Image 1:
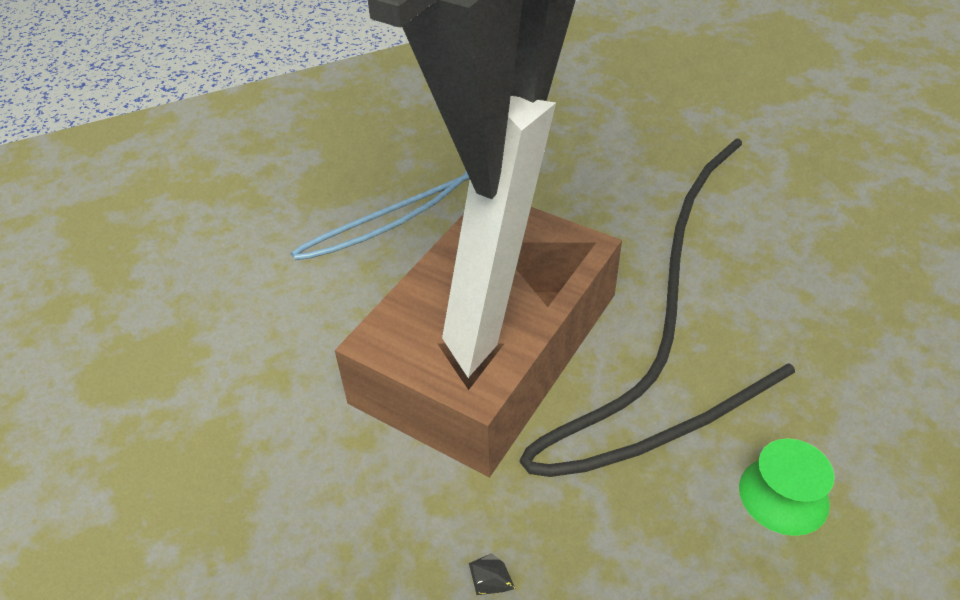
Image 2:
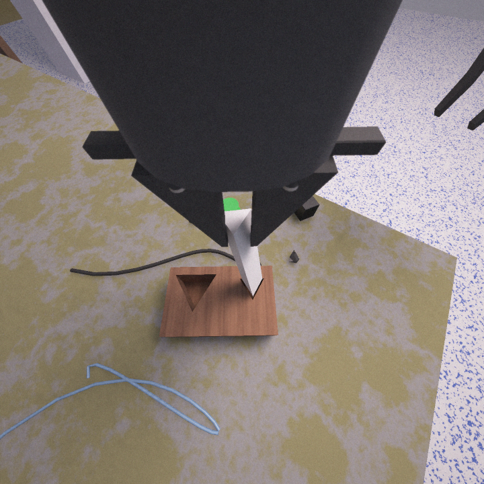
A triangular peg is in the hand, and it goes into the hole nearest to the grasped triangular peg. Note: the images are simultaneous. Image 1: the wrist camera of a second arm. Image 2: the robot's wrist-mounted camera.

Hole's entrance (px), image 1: [470, 358]
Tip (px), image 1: [469, 353]
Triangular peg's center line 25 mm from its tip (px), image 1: [478, 309]
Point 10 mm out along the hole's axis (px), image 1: [469, 342]
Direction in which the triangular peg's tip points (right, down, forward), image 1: [-0.15, 0.72, 0.68]
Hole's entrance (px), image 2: [252, 285]
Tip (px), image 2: [252, 284]
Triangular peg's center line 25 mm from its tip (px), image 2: [249, 275]
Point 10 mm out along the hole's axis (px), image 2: [252, 283]
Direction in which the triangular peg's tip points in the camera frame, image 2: [0.15, 0.56, 0.82]
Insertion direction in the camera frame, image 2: [0.01, 0.46, 0.89]
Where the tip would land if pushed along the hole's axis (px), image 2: [252, 285]
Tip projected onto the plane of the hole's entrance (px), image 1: [469, 359]

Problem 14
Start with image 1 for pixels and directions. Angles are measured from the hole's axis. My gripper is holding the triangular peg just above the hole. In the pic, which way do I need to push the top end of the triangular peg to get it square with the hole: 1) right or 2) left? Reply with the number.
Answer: 2

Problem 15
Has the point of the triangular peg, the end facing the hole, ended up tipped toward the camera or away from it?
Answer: Toward the camera

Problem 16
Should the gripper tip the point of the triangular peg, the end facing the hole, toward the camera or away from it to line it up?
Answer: Away from it

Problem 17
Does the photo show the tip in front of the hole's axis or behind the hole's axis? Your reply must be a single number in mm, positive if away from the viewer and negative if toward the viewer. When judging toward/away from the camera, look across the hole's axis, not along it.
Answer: -0.2

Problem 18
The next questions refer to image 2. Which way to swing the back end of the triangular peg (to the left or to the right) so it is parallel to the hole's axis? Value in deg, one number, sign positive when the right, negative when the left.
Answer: +8

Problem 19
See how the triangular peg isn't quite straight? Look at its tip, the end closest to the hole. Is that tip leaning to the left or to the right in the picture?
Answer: Right
